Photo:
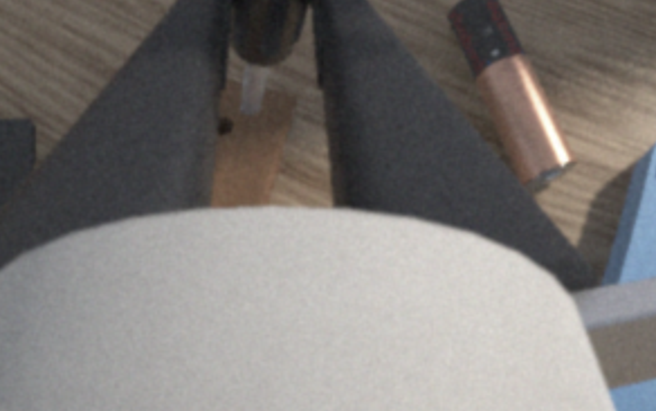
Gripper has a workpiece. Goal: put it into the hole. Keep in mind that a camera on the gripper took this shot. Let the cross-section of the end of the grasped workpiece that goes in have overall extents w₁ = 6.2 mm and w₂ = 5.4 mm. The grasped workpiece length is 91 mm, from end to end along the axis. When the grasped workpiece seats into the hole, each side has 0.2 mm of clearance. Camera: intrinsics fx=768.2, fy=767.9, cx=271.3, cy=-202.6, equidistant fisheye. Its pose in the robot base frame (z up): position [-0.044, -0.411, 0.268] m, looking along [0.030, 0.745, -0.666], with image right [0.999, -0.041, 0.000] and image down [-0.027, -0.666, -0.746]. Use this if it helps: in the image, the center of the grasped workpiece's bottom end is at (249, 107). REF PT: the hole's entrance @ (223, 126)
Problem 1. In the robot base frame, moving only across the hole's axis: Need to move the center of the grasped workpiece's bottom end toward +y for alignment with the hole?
No

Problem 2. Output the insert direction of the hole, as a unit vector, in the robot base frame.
[0.00, 0.00, -1.00]

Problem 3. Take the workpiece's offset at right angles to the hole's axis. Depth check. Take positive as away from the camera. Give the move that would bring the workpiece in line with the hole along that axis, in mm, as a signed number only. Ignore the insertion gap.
-2.1

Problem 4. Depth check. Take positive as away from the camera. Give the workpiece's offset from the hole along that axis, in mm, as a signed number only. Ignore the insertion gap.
+2.1

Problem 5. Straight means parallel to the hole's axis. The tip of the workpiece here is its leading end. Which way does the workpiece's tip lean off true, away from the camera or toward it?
Away

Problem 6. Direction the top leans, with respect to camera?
Toward the camera.

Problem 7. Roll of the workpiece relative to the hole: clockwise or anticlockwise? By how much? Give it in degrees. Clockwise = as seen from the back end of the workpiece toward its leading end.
Hard to tell from this view: somewhere between 6 degrees anticlockwise and 35 degrees anticlockwise. A closer look or another angle would help.

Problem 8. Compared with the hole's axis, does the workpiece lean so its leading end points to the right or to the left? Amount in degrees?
Left, 5 degrees

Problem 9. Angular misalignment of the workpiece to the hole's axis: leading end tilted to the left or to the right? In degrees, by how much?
Left, 5 degrees

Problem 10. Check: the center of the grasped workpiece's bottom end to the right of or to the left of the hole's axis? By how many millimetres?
Right, 8.4 mm

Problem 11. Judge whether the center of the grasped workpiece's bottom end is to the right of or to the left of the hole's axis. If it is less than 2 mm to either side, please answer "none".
Right

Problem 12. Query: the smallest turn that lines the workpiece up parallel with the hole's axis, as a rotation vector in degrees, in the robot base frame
[-2, -5, 0]
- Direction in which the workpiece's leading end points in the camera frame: [-0.10, 0.73, 0.68]
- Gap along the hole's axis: 7.4 mm
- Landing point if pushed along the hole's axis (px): (250, 117)
